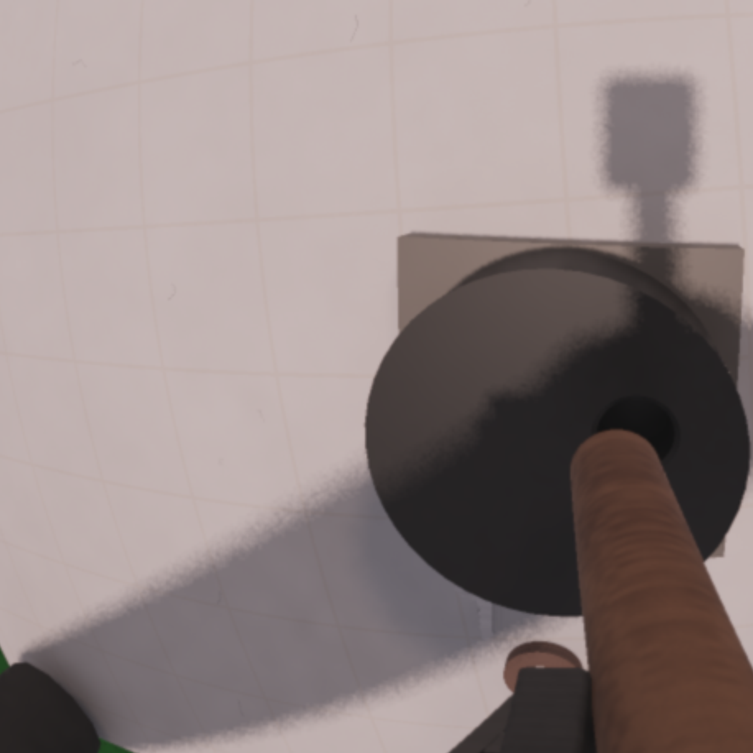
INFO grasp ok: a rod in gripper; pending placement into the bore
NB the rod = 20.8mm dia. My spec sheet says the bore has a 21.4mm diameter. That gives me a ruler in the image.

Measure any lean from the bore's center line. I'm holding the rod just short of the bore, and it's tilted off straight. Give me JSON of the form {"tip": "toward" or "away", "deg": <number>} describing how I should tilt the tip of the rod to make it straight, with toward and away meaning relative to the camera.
{"tip": "toward", "deg": 3}
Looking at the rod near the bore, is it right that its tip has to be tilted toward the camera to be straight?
Yes
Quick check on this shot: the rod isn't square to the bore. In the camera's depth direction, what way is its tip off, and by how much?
Away from the camera, 3°
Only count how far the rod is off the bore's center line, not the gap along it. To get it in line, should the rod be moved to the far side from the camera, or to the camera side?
To the far side from the camera, 2.7 mm.
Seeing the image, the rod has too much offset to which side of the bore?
The left
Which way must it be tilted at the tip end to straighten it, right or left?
right
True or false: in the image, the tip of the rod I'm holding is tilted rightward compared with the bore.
False
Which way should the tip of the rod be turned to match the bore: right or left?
Right
